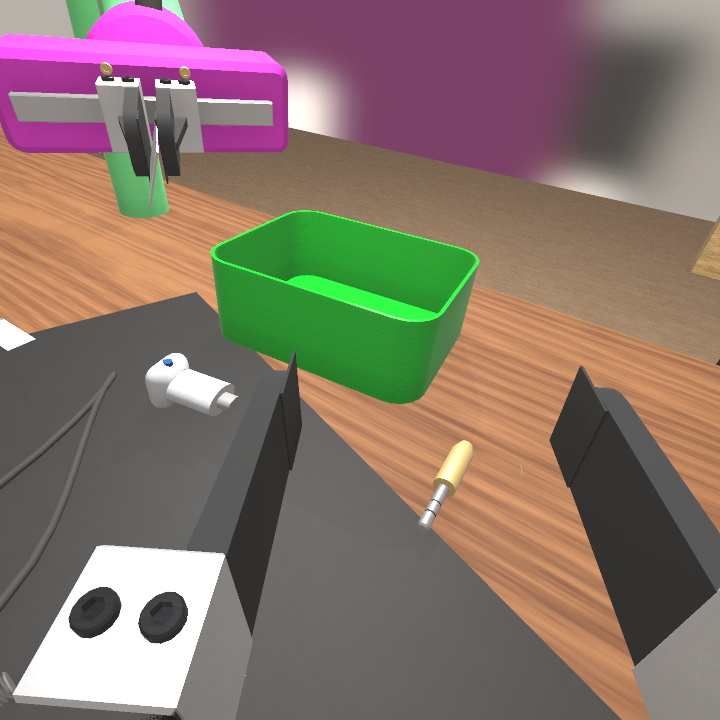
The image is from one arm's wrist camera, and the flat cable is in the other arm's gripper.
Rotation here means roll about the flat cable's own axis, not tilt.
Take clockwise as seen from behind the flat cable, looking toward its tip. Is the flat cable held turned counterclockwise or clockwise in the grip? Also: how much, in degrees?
counterclockwise, 18 deg
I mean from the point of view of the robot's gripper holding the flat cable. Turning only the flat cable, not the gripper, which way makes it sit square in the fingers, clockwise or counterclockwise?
clockwise
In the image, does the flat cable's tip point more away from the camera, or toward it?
toward
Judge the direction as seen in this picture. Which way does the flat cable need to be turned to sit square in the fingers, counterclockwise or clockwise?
counterclockwise
